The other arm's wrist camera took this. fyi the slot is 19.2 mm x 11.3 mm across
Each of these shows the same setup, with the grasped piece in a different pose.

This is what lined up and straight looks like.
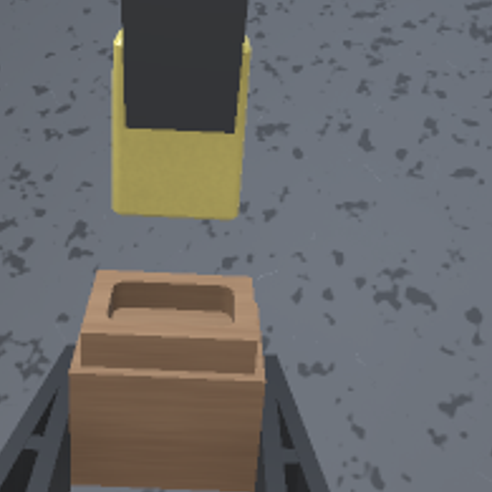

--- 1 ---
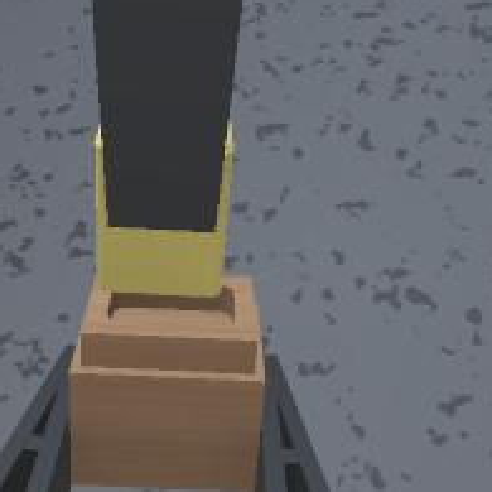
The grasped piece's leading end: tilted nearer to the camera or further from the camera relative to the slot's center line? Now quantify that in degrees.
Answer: further, 8°
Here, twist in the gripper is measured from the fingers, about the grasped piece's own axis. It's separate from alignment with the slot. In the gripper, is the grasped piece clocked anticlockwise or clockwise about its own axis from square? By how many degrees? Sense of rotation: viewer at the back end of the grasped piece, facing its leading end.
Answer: 0°
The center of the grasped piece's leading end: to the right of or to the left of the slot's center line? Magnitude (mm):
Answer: left, 1.9 mm
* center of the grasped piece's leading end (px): (160, 276)
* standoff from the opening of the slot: 5.5 mm

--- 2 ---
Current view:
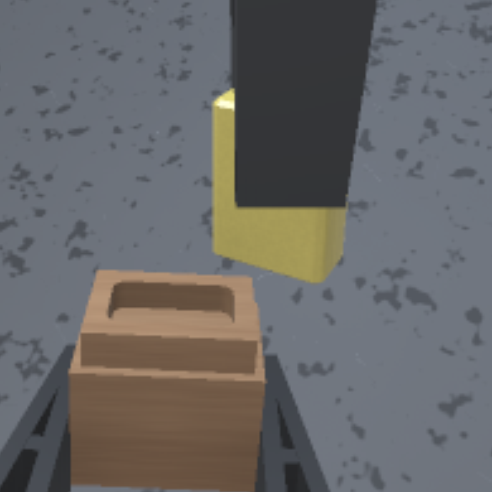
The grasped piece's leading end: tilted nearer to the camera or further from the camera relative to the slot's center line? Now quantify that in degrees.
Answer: further, 3°
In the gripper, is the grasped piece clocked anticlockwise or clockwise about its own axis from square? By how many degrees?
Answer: clockwise, 29°
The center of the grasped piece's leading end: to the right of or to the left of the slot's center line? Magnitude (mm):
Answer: right, 15.4 mm
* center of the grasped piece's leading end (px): (277, 256)
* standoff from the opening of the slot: 8.9 mm

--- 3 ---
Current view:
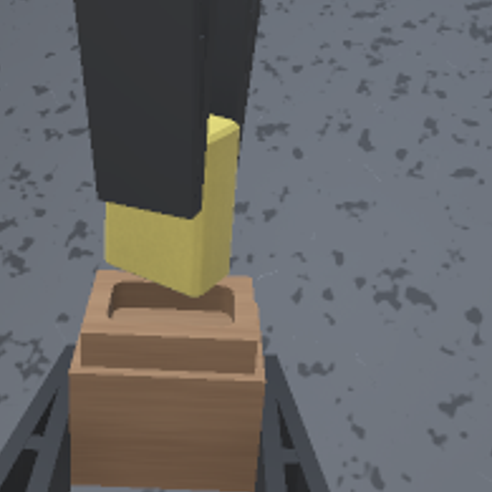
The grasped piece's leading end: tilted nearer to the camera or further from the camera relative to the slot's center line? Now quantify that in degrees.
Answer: 0°
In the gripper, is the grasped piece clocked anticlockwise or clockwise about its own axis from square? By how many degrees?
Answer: clockwise, 12°
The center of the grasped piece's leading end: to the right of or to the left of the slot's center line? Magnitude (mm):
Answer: left, 1.1 mm
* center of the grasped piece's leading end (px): (166, 269)
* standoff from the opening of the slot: 4.6 mm

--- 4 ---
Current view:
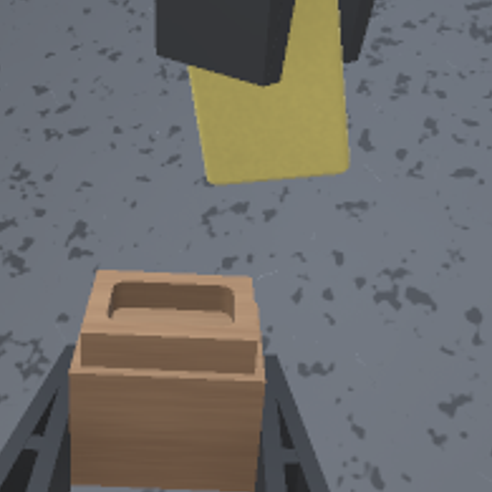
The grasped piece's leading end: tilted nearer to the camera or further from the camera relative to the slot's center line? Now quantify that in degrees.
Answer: further, 4°
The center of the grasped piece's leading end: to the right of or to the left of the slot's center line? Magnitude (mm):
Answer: right, 13.5 mm
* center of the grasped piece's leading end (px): (278, 164)
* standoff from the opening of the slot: 27.7 mm
